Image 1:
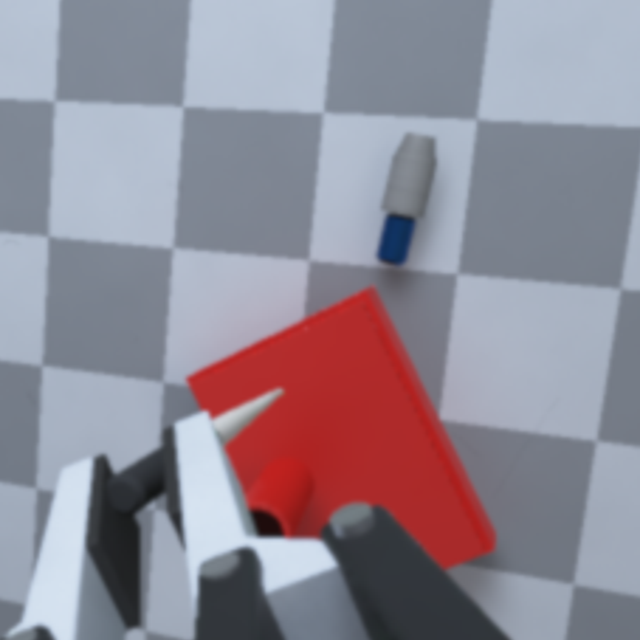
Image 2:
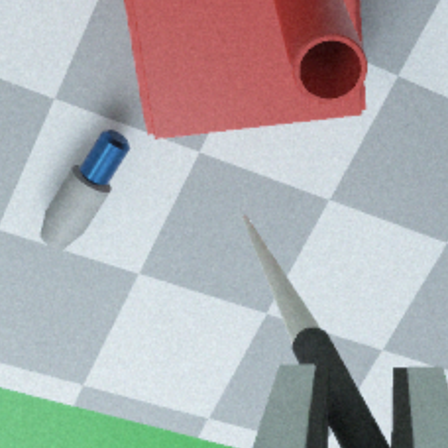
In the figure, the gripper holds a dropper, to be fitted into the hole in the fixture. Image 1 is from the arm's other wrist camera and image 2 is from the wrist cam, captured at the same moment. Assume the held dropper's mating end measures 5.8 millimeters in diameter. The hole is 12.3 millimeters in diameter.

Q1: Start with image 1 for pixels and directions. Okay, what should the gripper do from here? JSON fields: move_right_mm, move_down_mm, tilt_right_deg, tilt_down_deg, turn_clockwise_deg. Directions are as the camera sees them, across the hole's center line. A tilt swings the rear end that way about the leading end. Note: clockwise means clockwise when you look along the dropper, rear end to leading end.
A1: {"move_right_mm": -5.2, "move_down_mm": 33.9, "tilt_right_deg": 10, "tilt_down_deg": -4, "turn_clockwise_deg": 0}
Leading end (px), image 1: [280, 391]
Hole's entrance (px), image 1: [257, 535]
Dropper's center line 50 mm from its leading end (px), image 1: [196, 447]
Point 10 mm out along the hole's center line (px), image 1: [250, 547]
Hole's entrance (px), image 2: [330, 70]
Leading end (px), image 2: [244, 217]
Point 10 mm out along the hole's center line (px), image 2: [337, 90]
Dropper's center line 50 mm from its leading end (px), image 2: [317, 357]
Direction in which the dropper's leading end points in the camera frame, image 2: [-0.31, -0.49, 0.82]
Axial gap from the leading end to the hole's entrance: 5.3 mm
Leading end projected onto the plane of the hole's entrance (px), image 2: [243, 205]
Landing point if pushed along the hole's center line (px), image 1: [283, 388]
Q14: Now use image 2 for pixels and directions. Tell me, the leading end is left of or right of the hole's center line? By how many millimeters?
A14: Left, 22.9 mm
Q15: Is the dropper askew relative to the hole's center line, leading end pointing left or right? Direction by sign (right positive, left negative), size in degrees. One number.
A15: -10
